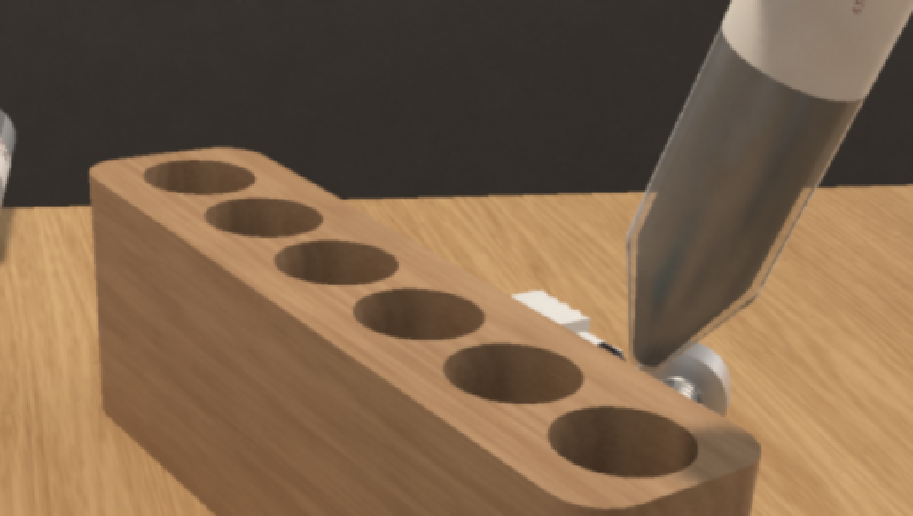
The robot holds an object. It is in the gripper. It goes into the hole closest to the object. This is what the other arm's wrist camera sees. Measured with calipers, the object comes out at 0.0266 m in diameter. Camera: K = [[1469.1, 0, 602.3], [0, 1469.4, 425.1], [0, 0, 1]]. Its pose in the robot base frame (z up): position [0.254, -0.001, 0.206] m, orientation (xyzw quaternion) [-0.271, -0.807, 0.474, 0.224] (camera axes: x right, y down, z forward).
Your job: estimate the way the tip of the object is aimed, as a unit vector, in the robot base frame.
[0.06, -0.32, -0.94]
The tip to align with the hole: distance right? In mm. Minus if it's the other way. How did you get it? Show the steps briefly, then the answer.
Tip at (644, 360), hole at (623, 440)
Gap along the axis ≈ 18.4 mm
Pushed straight in, it lands at (633, 444)
Its miss has a component of 11.2 px right
Scale that way ≈ 5.04 px/mm
Offset = 11.2 / 5.04 = 2.2 mm
Answer: -2.2
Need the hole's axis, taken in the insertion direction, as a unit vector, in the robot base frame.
[0.00, 0.00, -1.00]
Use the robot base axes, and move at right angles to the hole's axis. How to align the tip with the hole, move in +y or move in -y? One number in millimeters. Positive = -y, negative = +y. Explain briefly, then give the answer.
Move right ≈ -2.2 mm, along [-0.71, 0.71, 0.00]
Move away from the camera ≈ 1.3 mm, along [-0.71, -0.71, 0.00]
y: -2.2 × 0.71 + 1.3 × -0.71 = -2.5 mm
Answer: 2.5
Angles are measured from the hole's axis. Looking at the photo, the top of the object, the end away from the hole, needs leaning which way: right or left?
left
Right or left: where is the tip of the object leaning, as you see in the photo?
left
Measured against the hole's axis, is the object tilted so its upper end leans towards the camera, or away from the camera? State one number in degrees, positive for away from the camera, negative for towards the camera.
-11
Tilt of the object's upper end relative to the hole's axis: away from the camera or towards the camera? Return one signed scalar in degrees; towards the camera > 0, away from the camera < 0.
11
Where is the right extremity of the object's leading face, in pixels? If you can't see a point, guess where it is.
(660, 366)
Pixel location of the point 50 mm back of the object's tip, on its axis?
(752, 142)
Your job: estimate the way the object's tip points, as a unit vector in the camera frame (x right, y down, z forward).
[-0.35, 0.72, 0.59]
